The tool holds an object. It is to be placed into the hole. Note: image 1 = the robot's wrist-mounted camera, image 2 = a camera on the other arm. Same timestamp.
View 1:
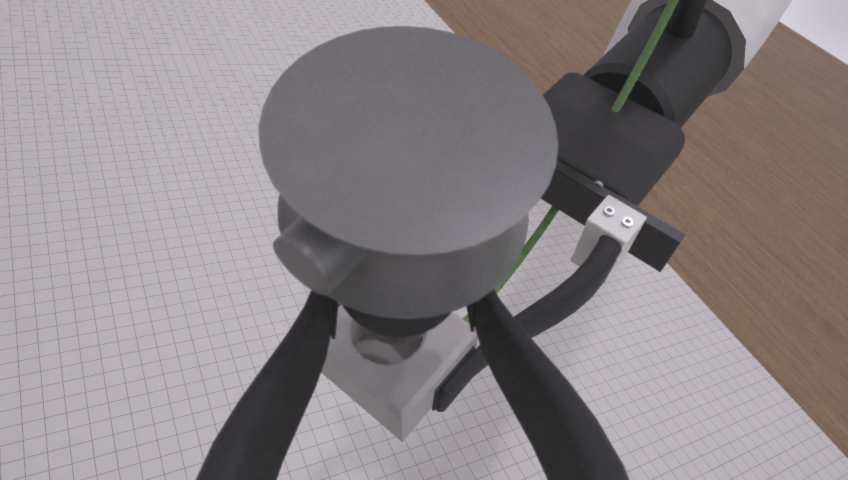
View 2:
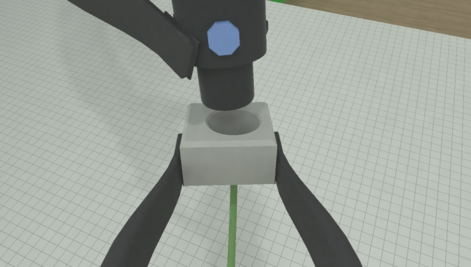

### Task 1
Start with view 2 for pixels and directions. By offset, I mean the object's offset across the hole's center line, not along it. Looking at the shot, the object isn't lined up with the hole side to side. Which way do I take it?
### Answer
Right
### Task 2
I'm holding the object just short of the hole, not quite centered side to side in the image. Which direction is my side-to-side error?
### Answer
Leftward.
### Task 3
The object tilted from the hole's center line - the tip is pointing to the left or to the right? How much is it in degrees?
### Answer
Right, 4 deg
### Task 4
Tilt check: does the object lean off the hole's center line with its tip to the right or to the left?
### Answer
Right
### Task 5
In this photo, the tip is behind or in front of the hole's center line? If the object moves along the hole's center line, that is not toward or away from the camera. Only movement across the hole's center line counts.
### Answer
In front
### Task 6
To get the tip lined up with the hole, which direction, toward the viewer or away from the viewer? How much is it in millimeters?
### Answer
Away, 2.1 mm
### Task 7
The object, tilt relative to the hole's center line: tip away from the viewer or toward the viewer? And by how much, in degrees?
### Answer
0 deg
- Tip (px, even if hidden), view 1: [396, 310]
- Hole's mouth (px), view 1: [387, 327]
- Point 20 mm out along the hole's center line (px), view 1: [385, 298]
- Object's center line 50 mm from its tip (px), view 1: [403, 222]
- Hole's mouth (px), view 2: [233, 120]
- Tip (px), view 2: [227, 98]
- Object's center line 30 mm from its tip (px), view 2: [221, 31]
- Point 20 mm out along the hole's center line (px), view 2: [233, 80]
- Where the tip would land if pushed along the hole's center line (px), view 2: [228, 122]
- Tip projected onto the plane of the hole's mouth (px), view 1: [397, 327]
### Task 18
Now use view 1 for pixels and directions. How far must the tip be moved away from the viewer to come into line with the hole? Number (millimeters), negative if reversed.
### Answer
0.2
